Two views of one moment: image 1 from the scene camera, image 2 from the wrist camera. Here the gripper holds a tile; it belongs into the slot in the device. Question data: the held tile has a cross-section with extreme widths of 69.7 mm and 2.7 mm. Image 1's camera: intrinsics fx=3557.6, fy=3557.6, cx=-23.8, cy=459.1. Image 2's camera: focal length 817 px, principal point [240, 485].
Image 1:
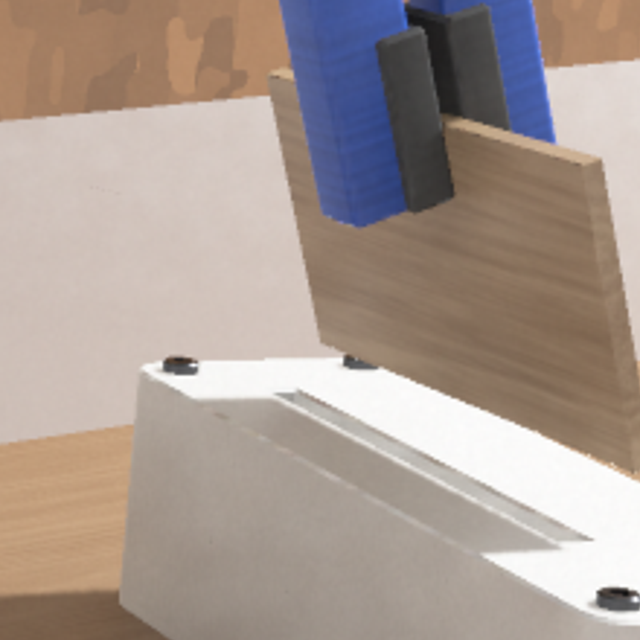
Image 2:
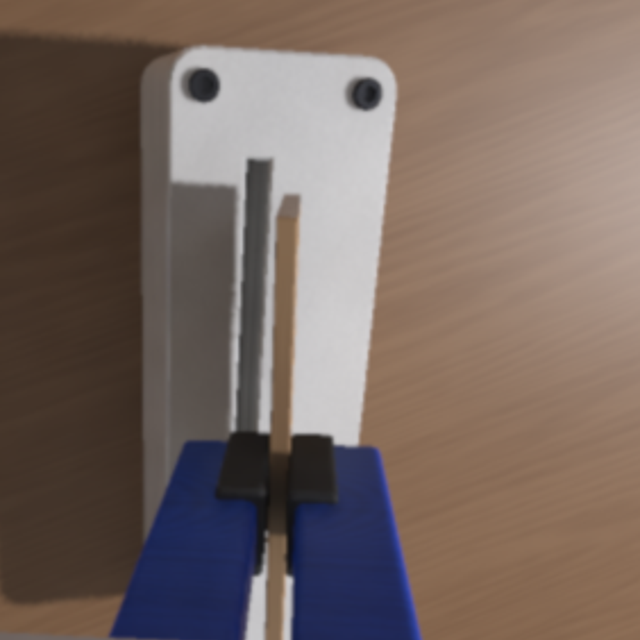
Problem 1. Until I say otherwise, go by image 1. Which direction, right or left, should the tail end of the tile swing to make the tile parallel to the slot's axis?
right

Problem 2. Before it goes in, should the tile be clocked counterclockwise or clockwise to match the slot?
clockwise

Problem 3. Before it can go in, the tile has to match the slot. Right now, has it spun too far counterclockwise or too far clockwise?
counterclockwise

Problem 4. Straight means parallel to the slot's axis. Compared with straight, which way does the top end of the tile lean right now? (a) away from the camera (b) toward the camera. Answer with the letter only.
b

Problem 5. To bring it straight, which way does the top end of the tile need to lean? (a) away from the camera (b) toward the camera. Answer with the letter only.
a

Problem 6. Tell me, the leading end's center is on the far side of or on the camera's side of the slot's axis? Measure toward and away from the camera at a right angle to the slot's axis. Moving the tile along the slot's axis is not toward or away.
camera's side
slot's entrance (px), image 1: [418, 459]
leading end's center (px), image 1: [475, 401]
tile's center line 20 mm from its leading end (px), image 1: [446, 246]
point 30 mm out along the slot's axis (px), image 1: [444, 215]
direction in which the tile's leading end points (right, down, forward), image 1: [0.22, 0.91, 0.35]
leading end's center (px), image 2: [285, 403]
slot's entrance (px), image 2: [248, 369]
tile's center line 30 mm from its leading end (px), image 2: [280, 468]
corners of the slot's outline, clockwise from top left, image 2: [247, 159], [270, 160], [250, 541], [230, 542]
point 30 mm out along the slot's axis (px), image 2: [298, 427]
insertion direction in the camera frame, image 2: [-0.24, -0.41, 0.88]
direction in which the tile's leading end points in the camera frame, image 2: [0.08, -0.40, 0.91]
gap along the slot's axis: 8.0 mm
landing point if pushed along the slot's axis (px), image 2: [272, 389]
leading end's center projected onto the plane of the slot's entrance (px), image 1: [468, 466]

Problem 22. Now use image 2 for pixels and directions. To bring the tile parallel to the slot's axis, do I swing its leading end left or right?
left

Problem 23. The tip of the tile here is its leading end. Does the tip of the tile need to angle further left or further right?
Further left
